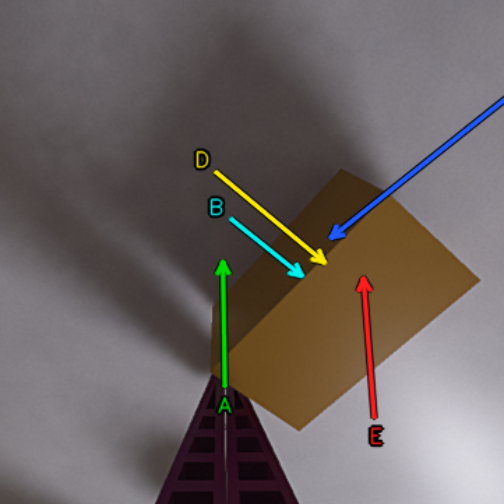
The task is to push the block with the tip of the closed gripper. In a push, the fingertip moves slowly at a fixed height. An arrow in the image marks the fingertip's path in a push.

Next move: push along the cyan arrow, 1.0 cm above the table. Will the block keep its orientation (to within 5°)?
Yes.
